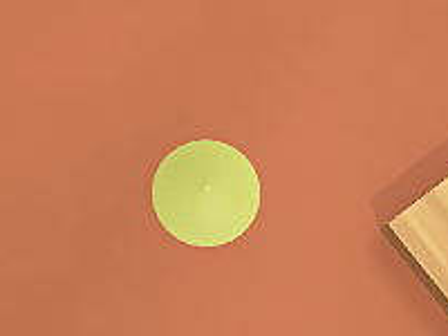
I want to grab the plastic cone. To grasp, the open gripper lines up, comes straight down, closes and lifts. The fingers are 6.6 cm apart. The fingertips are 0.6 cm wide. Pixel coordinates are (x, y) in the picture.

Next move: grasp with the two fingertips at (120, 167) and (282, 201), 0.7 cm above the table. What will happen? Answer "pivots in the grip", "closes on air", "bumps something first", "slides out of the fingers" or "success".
slides out of the fingers
